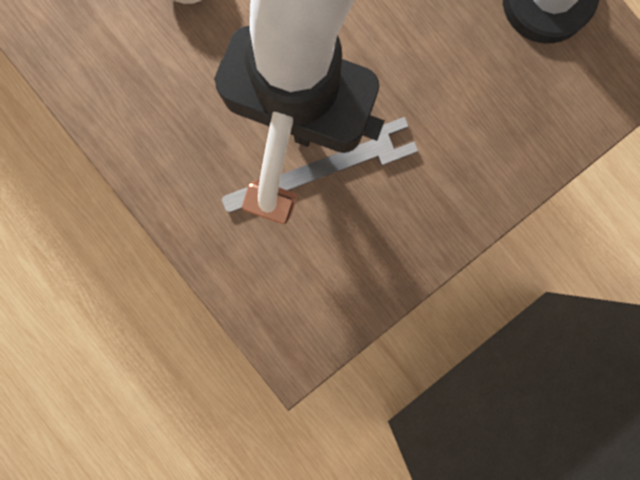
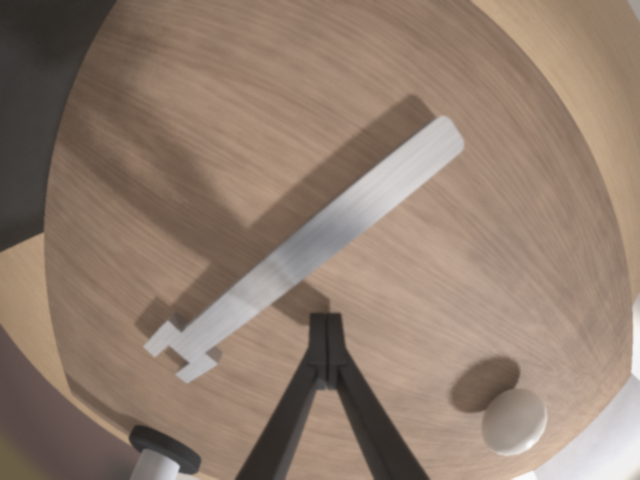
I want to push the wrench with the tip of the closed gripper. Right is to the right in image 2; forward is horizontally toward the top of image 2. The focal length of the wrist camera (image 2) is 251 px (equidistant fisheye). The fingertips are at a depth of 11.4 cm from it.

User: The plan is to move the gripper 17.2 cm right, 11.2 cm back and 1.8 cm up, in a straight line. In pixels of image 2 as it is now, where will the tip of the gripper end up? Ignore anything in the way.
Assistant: (518, 413)

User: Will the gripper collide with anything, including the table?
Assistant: Yes
